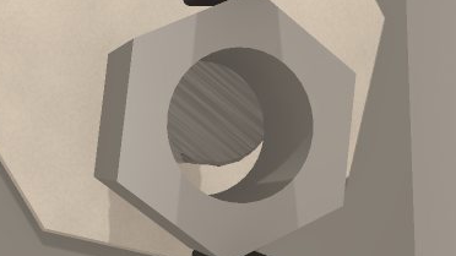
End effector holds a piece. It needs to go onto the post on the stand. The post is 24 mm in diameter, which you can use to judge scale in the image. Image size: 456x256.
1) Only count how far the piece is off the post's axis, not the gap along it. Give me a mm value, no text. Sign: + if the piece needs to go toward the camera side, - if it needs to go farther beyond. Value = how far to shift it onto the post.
-4.4
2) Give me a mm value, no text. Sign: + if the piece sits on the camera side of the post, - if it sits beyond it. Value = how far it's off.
4.4
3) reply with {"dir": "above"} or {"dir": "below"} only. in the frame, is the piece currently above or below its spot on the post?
{"dir": "below"}
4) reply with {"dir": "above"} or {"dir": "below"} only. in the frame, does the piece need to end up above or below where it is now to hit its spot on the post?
{"dir": "above"}
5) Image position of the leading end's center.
x=201, y=128
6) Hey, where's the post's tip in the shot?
x=218, y=104
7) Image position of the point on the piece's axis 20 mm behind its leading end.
x=241, y=125
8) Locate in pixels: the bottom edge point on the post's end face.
x=224, y=161
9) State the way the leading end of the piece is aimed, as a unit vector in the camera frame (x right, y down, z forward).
[-0.26, 0.03, 0.97]
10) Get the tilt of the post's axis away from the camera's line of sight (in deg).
20 degrees
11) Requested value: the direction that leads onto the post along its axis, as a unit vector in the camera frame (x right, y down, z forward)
[-0.26, 0.02, 0.97]
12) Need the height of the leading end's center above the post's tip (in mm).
1.8 mm
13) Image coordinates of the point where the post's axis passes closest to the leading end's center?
x=221, y=103
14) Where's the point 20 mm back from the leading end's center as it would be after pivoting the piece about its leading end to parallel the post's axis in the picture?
x=241, y=126
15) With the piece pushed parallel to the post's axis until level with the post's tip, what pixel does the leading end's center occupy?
x=198, y=128
